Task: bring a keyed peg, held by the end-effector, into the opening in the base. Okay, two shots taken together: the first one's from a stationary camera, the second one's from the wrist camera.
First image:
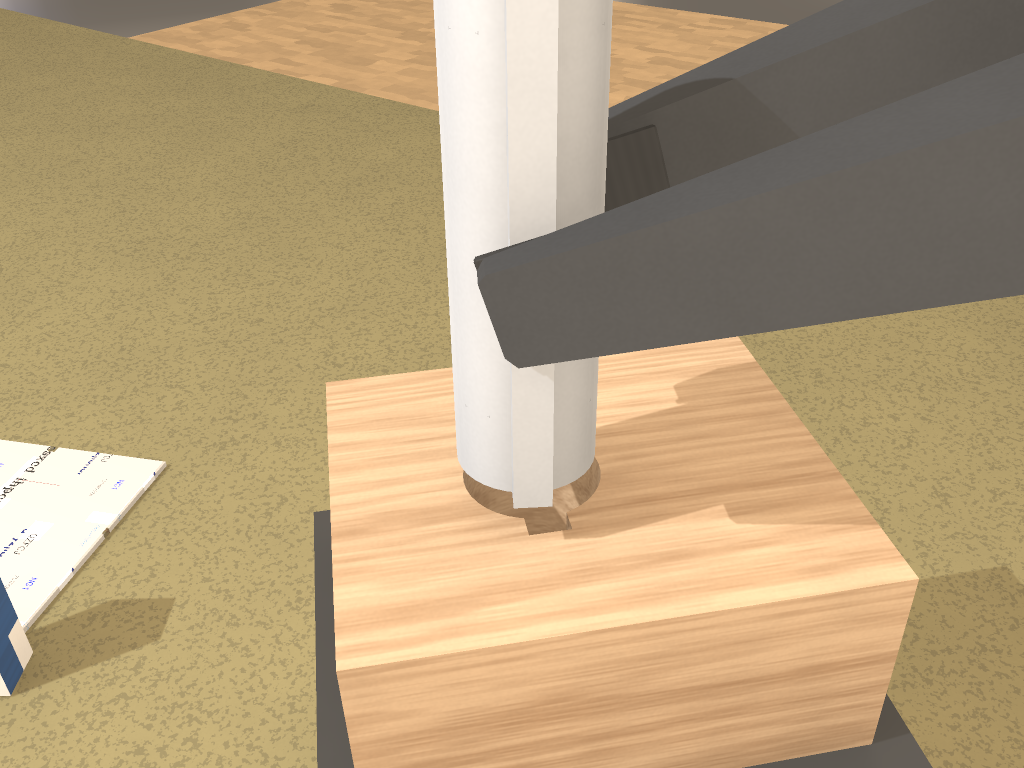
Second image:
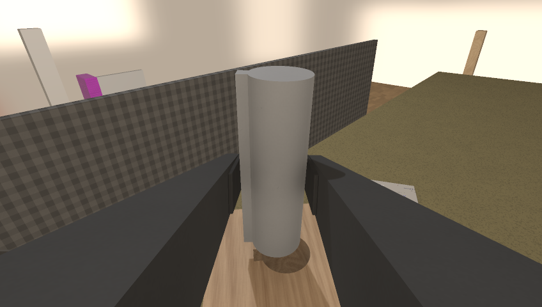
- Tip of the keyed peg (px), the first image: (525, 450)
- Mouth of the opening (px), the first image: (531, 472)
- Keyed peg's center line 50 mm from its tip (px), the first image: (524, 211)
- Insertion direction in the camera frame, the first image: [0.03, 0.83, 0.55]
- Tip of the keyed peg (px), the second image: (276, 237)
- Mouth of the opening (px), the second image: (285, 252)
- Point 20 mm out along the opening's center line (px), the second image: (285, 226)
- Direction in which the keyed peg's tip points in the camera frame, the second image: [-0.02, 0.87, 0.49]
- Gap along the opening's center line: 10.0 mm
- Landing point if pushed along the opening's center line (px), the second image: (276, 250)
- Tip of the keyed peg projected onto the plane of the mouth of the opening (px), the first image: (526, 489)
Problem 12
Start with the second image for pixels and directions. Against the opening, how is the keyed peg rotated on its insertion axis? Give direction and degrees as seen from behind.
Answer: Clockwise 7°
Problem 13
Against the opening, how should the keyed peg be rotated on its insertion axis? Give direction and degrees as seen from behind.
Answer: Anticlockwise 7°
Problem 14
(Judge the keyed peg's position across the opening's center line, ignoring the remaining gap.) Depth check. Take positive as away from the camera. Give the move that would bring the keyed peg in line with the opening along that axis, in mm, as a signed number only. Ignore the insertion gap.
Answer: -1.4
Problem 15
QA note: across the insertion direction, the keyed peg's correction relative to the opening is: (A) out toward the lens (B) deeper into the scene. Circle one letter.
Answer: A
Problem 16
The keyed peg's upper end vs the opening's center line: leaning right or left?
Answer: Right
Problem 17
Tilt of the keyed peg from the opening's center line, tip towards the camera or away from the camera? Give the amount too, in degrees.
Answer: Away, 1°
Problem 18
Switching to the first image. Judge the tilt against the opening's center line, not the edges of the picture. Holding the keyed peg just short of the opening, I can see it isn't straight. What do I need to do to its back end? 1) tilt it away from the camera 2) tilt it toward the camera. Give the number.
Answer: 2
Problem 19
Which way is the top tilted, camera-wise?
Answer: Away from the camera.
